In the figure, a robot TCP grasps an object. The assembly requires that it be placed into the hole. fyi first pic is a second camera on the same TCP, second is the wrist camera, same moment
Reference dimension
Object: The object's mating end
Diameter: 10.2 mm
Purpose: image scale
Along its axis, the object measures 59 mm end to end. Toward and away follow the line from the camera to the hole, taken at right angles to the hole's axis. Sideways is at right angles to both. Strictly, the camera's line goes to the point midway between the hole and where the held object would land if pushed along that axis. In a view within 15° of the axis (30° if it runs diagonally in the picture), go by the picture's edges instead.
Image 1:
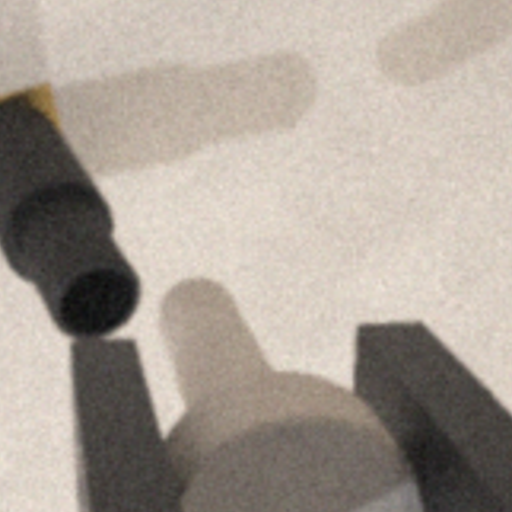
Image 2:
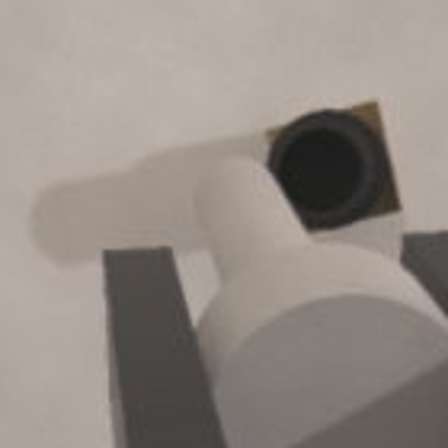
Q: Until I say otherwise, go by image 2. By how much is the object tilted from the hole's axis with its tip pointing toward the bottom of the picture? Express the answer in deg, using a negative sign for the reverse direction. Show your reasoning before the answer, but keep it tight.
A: Tip at (235, 198)
50 mm back along its center line: (318, 373)
If it were straight, that would be at (166, 212)
The difference has a component of 161.8 px toward the bottom of the picture
At about 12.08 px/mm, that's 161.8 / 12.08 = 13.4 mm
Its rear end leans asin(13.4 / 50) = 16° that way, so its tip points toward the top of the picture
So: -16
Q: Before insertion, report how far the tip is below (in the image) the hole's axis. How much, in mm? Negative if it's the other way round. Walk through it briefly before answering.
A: Tip at (235, 198), hole at (320, 170)
Gap along the axis ≈ 11.2 mm
Pushed straight in, it lands at (245, 196)
Its miss has a component of 26.0 px toward the bottom of the picture
Scale that way ≈ 7.88 px/mm
Offset = 26.0 / 7.88 = 3.3 mm
So: 3.3
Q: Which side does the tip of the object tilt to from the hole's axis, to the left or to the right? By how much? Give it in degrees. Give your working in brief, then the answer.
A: Tip at (235, 198)
50 mm back along its center line: (318, 373)
If it were straight, that would be at (166, 212)
The difference has a component of 150.9 px to the right
At about 12.13 px/mm, that's 150.9 / 12.13 = 12.4 mm
Its rear end leans asin(12.4 / 50) = 14° that way, so its tip points to the left
So: left, 14 degrees
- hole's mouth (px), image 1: (97, 301)
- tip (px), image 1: (196, 316)
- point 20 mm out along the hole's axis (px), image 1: (148, 389)
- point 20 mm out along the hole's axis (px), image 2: (312, 170)
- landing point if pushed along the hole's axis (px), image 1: (165, 270)
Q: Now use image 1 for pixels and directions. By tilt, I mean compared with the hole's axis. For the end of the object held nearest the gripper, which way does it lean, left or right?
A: left
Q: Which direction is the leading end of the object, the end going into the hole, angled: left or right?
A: right
